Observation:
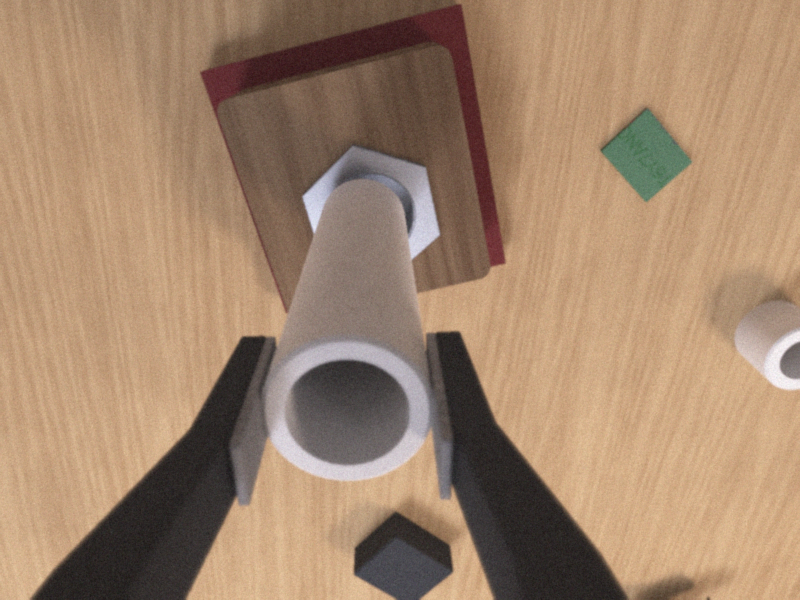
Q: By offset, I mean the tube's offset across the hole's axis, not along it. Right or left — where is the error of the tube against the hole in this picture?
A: Left
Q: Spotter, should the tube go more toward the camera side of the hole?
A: No
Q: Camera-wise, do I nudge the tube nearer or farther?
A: farther
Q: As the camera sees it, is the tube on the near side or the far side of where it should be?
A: the near side
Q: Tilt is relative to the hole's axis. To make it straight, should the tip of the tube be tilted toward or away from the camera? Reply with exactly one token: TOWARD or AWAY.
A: TOWARD
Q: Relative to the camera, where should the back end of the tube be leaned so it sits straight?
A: Away from the camera
